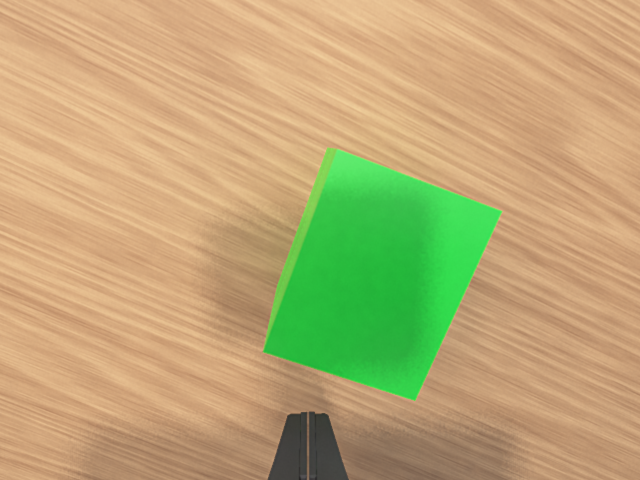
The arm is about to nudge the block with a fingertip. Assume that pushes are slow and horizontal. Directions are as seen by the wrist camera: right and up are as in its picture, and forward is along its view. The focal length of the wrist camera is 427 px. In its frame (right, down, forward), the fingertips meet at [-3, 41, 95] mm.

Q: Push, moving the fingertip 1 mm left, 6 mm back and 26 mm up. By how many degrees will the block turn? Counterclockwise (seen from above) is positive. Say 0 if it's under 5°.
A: -13

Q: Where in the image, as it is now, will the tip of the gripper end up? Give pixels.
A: [303, 311]

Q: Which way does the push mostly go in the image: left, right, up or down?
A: up

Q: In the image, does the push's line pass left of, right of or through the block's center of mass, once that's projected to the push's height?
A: Left of it
